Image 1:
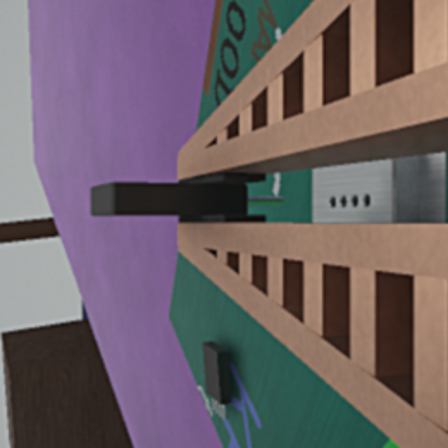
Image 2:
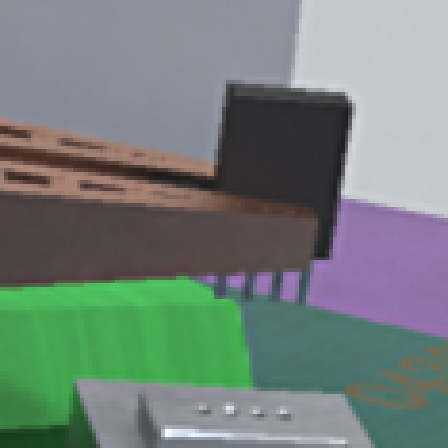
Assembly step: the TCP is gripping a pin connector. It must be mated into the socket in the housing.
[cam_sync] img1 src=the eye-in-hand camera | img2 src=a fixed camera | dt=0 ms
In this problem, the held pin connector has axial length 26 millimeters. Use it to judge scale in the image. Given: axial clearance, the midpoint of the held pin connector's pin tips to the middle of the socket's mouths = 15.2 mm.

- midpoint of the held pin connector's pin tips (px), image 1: (266, 201)
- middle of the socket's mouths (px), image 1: (348, 201)
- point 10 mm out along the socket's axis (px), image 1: (295, 200)
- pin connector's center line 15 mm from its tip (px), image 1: (175, 200)
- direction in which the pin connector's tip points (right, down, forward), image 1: [0.93, 0.00, 0.37]
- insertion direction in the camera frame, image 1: [0.93, 0.00, 0.37]
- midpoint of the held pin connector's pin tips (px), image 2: (260, 300)
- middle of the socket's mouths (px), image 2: (244, 412)
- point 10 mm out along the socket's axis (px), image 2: (255, 339)
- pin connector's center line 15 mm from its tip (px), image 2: (277, 184)
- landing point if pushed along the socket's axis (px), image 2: (243, 412)
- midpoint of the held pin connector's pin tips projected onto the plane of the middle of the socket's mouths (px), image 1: (348, 202)
